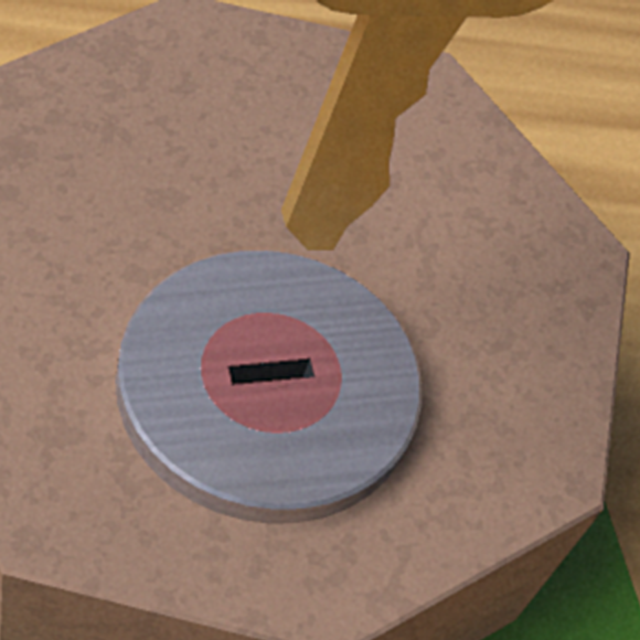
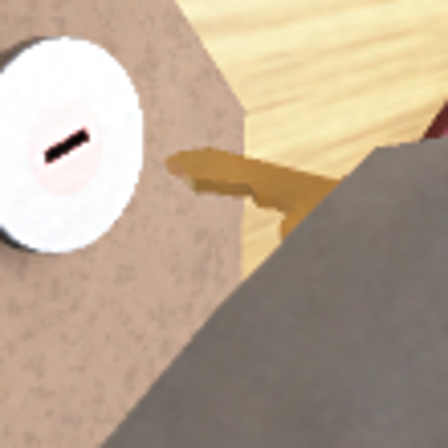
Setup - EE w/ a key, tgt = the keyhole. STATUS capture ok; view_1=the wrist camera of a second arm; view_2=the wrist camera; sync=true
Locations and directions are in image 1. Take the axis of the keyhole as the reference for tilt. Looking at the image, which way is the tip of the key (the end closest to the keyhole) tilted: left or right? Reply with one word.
left
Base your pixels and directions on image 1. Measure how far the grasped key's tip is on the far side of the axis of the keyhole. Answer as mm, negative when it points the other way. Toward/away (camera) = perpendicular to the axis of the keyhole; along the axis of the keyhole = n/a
1
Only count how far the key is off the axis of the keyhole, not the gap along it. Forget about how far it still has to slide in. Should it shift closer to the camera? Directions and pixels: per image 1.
Yes
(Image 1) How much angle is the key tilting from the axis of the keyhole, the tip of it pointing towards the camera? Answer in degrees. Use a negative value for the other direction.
7
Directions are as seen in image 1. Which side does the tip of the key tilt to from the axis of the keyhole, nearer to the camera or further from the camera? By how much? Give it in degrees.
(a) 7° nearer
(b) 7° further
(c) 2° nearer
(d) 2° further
a
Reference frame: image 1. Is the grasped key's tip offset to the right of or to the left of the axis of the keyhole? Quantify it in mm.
0 mm
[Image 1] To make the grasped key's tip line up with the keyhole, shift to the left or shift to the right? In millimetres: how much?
0 mm
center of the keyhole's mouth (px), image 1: (271, 371)
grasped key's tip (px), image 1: (317, 241)
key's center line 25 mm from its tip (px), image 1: (415, 15)
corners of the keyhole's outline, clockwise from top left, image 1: (227, 365), (310, 357), (315, 377), (231, 385)
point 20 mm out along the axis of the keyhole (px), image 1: (310, 250)
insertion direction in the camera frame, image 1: [-0.05, 0.45, 0.89]
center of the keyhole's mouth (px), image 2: (66, 145)
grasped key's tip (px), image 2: (173, 162)
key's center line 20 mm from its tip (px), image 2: (285, 192)
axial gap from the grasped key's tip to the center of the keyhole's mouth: 20 mm
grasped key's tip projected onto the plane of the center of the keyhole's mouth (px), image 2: (63, 152)
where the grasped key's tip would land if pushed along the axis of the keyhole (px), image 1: (278, 364)
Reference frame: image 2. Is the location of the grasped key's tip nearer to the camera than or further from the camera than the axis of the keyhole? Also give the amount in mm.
0 mm
